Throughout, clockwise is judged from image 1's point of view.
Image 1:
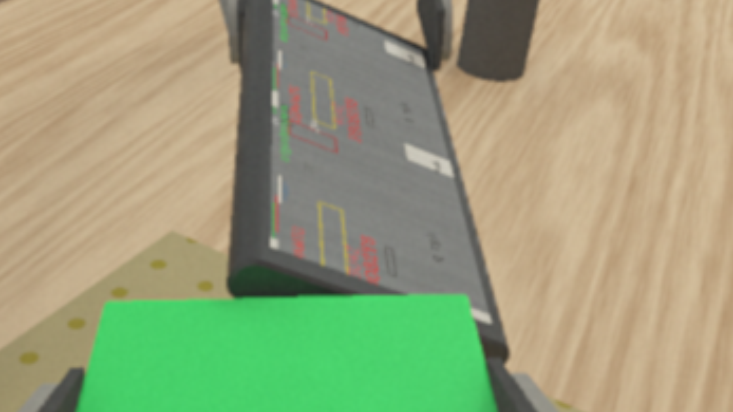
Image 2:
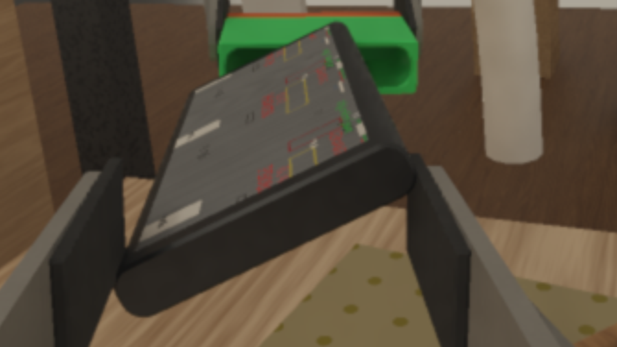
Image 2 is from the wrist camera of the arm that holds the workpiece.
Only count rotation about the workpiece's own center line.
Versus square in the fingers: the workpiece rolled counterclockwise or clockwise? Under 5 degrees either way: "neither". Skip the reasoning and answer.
Clockwise
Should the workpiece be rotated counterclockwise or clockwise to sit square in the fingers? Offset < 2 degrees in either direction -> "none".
Counterclockwise
